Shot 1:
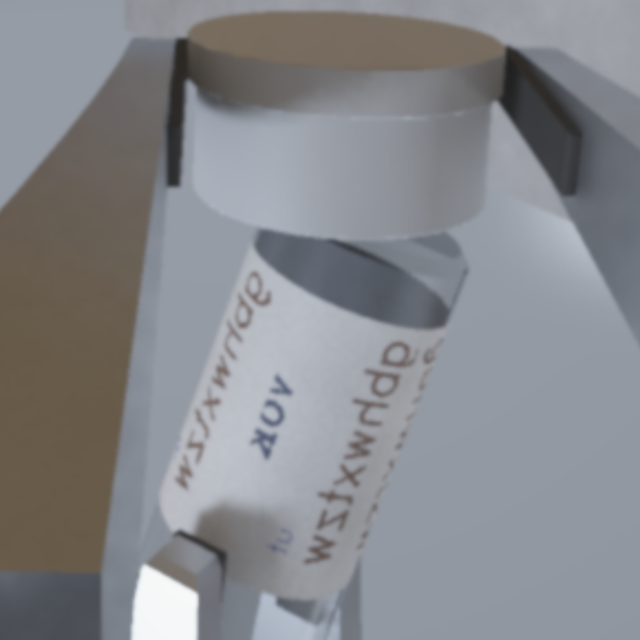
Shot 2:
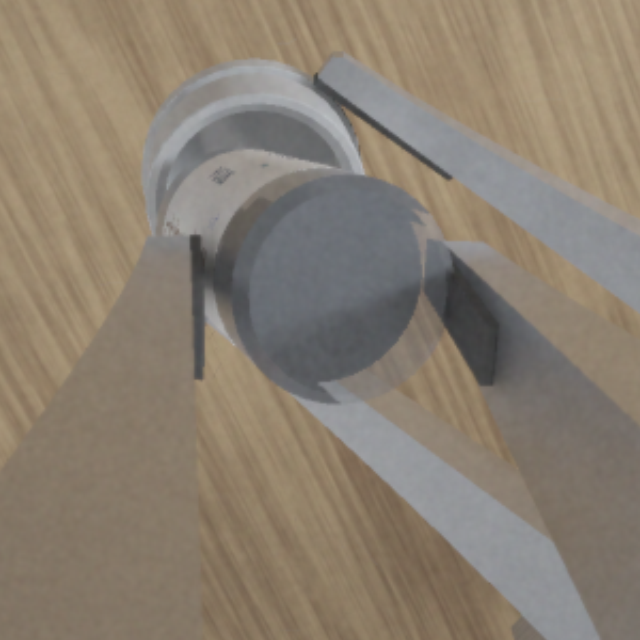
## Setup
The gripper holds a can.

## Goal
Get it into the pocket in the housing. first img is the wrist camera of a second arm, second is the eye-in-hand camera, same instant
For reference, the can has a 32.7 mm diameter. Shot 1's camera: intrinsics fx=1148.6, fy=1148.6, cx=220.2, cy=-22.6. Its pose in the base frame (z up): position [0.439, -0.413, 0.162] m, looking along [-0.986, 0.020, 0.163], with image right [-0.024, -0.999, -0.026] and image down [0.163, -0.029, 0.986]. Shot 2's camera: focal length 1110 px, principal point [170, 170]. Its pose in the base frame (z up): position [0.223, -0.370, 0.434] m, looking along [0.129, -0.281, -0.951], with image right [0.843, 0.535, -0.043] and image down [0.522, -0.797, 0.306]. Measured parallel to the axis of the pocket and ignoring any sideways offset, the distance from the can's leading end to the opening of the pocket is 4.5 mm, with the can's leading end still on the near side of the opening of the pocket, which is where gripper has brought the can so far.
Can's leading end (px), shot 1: [373, 215]
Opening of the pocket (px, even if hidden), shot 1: [337, 189]
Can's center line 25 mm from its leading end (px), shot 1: [318, 361]
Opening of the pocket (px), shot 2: [256, 200]
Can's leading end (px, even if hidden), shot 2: [235, 228]
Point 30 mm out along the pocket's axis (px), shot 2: [266, 259]
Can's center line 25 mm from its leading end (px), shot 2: [268, 247]
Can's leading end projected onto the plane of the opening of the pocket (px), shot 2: [234, 220]
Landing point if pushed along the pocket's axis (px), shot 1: [374, 187]
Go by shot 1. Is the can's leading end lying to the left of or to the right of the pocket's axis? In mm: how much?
5.7 mm right
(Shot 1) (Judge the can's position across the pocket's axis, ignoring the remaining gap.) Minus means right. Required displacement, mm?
5.7 mm
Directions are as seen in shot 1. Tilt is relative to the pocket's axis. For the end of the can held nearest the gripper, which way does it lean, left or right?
left
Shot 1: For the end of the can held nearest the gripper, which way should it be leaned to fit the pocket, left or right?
right
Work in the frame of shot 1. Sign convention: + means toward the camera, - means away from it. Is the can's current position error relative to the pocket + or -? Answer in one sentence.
The error is -.
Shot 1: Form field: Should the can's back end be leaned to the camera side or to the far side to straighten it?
The back end should be leaned 4° to the far side.
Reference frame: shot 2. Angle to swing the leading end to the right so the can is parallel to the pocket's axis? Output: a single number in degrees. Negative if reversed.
13
